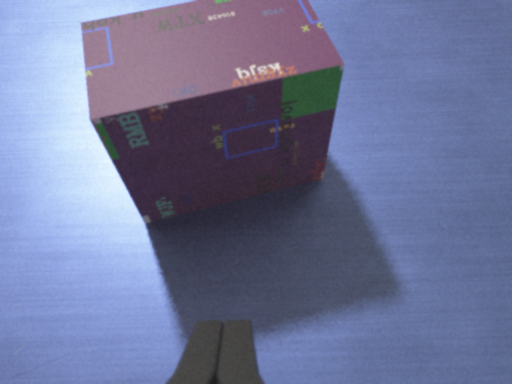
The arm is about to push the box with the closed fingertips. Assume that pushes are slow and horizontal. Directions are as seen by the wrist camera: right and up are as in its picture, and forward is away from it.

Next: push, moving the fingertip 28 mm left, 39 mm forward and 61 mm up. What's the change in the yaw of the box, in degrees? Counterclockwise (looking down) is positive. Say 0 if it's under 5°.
-24

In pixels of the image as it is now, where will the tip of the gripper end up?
[149, 111]

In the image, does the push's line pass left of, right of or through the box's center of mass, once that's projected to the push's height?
Left of it

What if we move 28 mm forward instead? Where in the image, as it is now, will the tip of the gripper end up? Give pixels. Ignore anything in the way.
[231, 307]

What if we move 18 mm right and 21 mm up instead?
[301, 250]

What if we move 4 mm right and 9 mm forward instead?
[242, 327]

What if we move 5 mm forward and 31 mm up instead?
[226, 208]

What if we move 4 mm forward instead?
[225, 333]

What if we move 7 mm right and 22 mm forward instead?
[255, 313]

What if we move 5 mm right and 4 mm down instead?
[247, 356]
